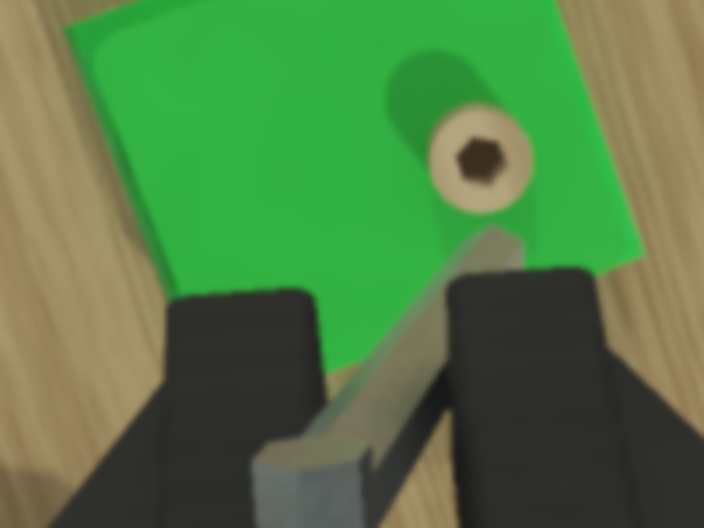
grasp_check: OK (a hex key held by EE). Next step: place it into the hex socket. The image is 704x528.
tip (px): [494, 257]
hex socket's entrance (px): [481, 161]
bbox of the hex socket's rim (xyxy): [455, 137, 506, 186]
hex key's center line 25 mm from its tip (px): [439, 335]
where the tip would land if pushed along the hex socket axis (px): [450, 140]
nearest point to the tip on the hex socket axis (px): [538, 287]
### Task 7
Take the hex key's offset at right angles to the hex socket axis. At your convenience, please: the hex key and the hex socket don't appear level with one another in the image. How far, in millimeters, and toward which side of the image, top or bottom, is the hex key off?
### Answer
Toward the top, 2.3 mm
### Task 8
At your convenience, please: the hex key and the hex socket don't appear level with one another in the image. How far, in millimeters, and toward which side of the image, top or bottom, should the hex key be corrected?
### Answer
Toward the bottom, 2.3 mm
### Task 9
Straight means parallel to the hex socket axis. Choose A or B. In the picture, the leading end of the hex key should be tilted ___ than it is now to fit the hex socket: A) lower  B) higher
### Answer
B
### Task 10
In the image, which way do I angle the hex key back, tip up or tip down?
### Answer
Tip up
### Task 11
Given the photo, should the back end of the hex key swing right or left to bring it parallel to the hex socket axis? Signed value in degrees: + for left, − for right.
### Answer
-12
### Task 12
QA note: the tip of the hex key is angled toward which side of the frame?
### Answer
Right
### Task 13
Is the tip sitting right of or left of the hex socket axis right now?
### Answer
left
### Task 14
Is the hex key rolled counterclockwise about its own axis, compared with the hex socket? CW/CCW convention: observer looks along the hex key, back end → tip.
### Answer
no
